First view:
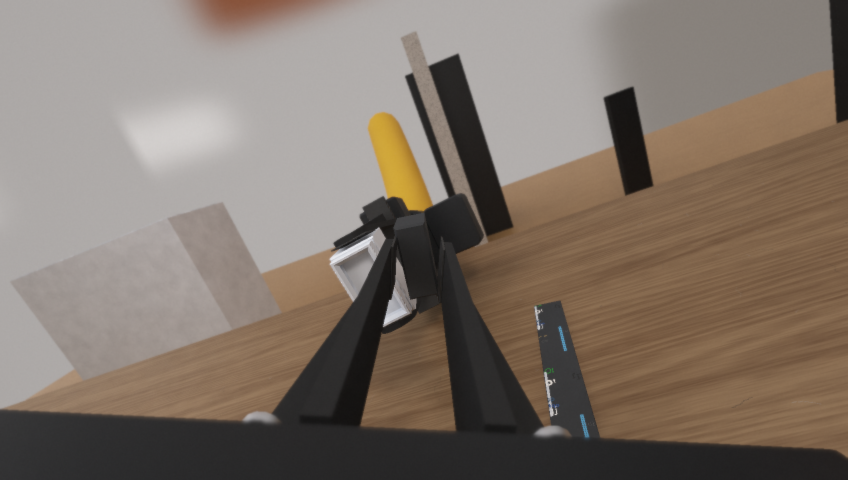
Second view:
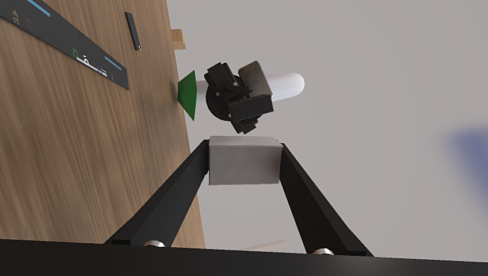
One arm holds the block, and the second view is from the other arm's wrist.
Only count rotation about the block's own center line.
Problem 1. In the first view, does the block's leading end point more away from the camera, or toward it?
away

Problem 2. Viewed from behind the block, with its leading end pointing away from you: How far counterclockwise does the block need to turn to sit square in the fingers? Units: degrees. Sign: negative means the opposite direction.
-15.0
